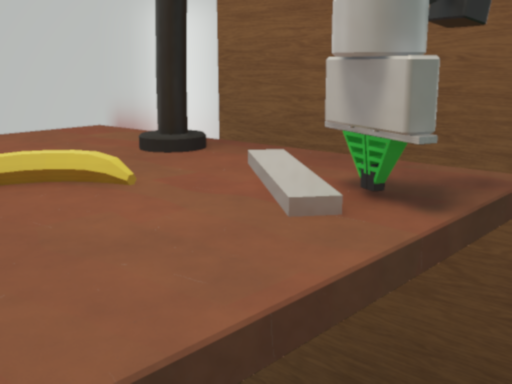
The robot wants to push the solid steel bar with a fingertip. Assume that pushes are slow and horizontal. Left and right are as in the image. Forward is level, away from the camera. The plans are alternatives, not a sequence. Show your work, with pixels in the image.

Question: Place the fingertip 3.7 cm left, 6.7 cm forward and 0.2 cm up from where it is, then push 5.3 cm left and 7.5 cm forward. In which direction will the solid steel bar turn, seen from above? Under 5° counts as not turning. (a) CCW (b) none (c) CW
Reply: Center of mass: (285, 175)
Path: (320, 171) to (264, 158)
Looking along the push, its line passes 3.6 cm right of the center of mass.
Pushing on the right turns it counterclockwise.
Answer: a

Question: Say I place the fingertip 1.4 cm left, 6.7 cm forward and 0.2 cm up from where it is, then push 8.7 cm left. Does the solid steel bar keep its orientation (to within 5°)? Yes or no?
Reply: Center of mass: (285, 175)
Path: (344, 171) to (254, 172)
Looking along the push, its line passes 1.4 cm right of the center of mass.
Pushing on the right turns it counterclockwise.
Answer: No

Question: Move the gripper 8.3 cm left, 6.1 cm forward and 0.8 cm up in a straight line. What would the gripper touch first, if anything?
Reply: Path of the gripper's tip: (372, 188) to (272, 167)
Height above the table: 0.6 cm to 1.4 cm
After 4.7 cm, a finger hits the solid steel bar at (311, 171).
Answer: The solid steel bar

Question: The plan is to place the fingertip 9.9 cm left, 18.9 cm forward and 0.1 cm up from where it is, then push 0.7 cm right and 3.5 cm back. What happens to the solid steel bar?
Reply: Center of mass: (285, 175)
Path: (256, 153) to (262, 158)
The line of the push goes through the center of mass.
That leaves almost no lever to turn it.
Answer: It slides along with almost no turn.

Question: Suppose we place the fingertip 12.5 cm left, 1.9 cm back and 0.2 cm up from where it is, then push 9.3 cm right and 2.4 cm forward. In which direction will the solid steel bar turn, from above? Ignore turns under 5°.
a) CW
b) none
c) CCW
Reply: Center of mass: (285, 175)
Path: (225, 191) to (334, 185)
Looking along the push, its line passes 5.7 cm right of the center of mass.
Pushing on the right turns it counterclockwise.
Answer: c
